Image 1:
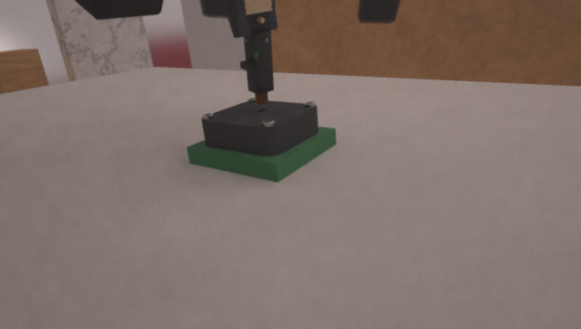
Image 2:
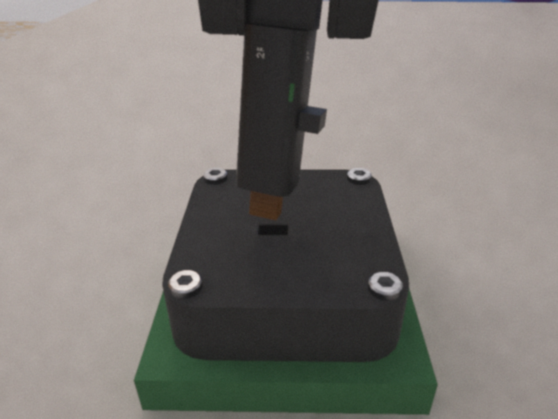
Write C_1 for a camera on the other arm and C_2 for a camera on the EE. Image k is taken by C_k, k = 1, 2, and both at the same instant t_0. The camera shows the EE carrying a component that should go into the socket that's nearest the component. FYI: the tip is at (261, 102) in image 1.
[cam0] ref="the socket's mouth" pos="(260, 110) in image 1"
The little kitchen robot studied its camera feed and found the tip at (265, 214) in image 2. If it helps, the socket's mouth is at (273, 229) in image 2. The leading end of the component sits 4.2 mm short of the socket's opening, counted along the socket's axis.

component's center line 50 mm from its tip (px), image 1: (255, 12)
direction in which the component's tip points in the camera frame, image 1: [0.02, 0.86, 0.51]
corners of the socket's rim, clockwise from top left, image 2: (258, 224), (288, 224), (287, 234), (257, 234)
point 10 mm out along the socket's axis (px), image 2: (272, 193)
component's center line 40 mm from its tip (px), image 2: (281, 31)
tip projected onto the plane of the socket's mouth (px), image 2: (265, 228)
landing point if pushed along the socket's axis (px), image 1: (262, 109)
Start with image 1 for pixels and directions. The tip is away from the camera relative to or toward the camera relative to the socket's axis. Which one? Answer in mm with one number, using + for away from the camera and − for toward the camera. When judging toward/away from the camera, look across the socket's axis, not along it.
1.2
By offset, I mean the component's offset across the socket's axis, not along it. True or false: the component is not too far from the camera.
False
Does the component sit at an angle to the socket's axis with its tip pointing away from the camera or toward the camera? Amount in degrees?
away, 9.3 degrees
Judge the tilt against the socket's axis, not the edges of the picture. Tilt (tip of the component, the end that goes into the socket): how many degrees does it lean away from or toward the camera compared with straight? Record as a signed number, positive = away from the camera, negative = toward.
9.3°
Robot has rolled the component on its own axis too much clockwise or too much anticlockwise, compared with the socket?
clockwise
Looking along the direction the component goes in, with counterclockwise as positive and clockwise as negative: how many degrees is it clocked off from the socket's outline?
-16.4°
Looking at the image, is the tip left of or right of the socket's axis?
right
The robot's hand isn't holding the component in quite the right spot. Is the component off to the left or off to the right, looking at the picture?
It's off to the right.
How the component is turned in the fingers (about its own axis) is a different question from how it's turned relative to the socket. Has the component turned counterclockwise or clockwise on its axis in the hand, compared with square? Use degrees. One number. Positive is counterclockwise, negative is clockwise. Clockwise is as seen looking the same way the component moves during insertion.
-16.5
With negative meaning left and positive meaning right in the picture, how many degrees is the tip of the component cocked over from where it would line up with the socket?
-2.2°
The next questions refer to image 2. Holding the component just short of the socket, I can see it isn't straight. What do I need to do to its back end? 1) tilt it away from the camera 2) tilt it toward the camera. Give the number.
2
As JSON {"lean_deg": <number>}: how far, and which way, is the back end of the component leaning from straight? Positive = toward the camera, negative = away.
{"lean_deg": -7.4}
